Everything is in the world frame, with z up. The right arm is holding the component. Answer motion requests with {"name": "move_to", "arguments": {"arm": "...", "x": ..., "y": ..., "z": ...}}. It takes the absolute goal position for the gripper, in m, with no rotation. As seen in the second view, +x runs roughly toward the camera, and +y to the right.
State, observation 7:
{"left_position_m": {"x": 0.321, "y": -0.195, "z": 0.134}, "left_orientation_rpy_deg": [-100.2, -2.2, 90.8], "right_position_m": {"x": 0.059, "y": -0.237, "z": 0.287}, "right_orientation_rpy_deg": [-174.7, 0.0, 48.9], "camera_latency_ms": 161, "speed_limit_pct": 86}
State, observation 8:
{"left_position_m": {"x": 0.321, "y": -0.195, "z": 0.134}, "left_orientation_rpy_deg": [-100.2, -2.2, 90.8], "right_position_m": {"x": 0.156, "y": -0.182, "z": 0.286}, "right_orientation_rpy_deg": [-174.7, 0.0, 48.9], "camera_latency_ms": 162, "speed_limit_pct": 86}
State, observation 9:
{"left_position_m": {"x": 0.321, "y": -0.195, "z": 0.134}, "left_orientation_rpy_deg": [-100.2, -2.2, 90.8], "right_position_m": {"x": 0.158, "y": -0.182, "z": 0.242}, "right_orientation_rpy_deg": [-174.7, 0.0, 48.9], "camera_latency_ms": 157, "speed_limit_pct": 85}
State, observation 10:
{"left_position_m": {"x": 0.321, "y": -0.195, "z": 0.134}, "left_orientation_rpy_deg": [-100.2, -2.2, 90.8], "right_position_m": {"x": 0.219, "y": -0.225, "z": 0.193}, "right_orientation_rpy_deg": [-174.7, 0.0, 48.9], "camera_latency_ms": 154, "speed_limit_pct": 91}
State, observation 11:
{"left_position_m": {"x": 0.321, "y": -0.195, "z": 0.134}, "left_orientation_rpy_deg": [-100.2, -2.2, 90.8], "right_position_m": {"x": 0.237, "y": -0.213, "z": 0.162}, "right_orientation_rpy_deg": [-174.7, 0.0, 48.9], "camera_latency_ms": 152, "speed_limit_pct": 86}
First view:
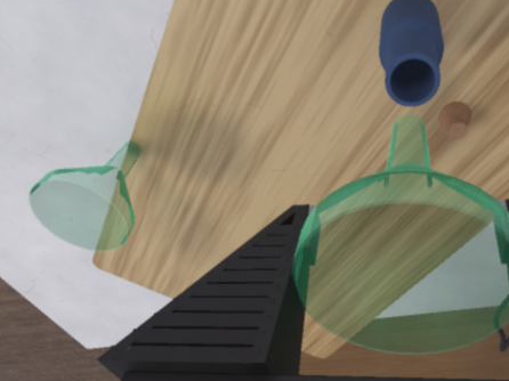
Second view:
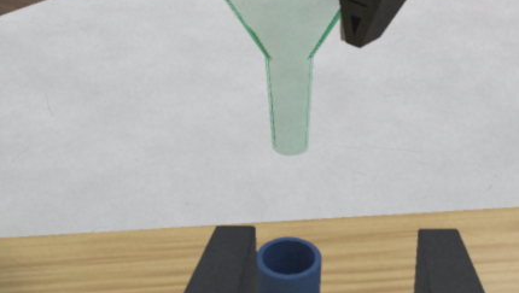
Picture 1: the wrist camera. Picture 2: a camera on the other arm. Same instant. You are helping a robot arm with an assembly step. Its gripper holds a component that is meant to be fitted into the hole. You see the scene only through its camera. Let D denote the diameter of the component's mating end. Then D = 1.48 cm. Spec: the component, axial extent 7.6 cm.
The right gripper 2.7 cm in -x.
{"name": "move_to", "arguments": {"arm": "right", "x": 0.210, "y": -0.213, "z": 0.162}}
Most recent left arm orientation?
[-100.2, -2.2, 90.8]
